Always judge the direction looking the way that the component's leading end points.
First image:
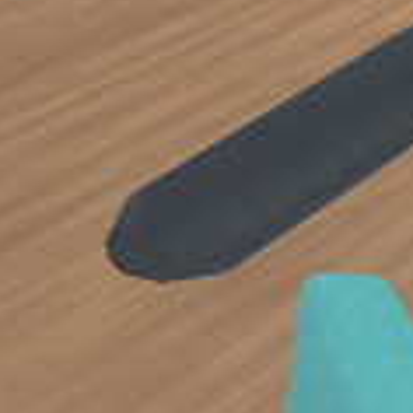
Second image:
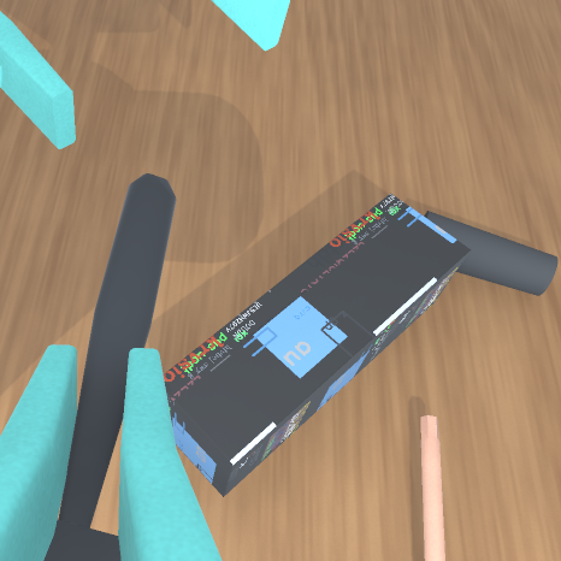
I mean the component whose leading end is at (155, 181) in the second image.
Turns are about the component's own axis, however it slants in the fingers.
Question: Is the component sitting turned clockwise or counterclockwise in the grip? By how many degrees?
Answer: clockwise, 16°
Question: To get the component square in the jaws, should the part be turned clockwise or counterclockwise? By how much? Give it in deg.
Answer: counterclockwise, 16°
